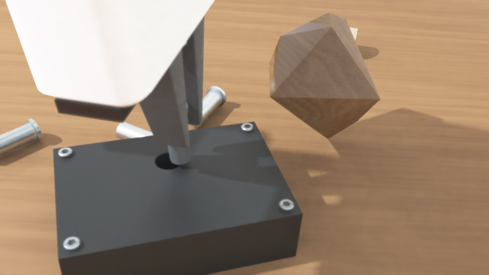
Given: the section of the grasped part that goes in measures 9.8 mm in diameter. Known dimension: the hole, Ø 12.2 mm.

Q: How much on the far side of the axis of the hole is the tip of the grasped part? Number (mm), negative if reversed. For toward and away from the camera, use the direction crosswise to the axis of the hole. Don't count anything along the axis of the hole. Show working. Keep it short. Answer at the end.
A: Tip at (180, 157), hole at (168, 160)
Gap along the axis ≈ 3.2 mm
Pushed straight in, it lands at (180, 162)
Its miss has a component of 2.5 px towards the camera
Scale that way ≈ 1.4 px/mm
Offset = 2.5 / 1.4 = 1.8 mm
Answer: -1.8
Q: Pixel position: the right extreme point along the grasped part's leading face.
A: (191, 156)
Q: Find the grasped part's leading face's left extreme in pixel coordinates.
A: (170, 158)
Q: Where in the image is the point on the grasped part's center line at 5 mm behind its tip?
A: (179, 149)
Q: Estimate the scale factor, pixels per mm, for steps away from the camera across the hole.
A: 1.4
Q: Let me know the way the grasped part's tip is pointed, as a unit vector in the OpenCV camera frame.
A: [0.05, 0.76, 0.65]
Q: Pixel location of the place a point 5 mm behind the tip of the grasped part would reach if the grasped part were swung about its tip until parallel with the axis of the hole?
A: (180, 148)
